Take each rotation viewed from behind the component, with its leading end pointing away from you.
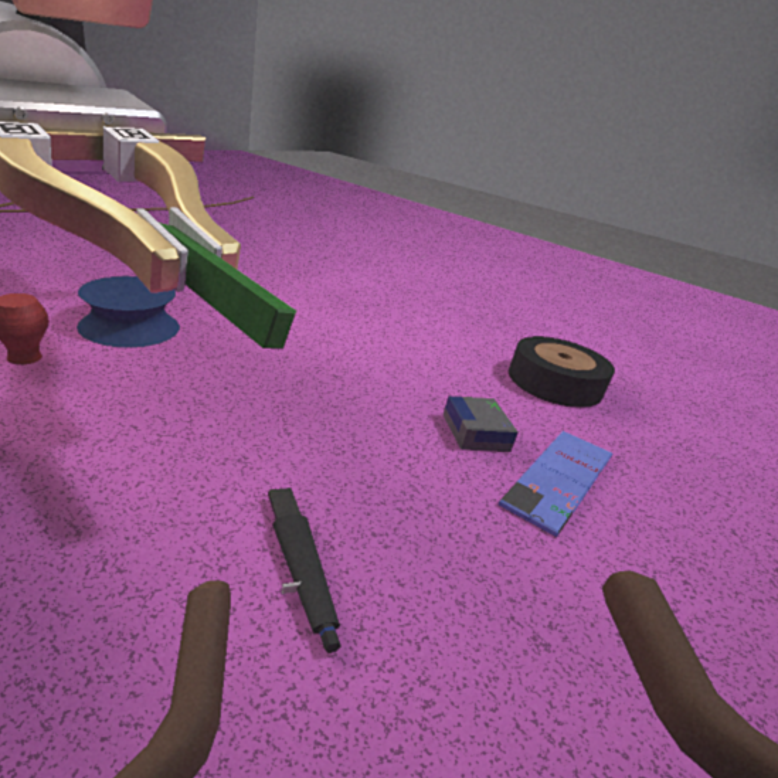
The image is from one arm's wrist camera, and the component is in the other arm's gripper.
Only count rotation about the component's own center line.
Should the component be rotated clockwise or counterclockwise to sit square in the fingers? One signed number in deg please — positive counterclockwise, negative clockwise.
-14
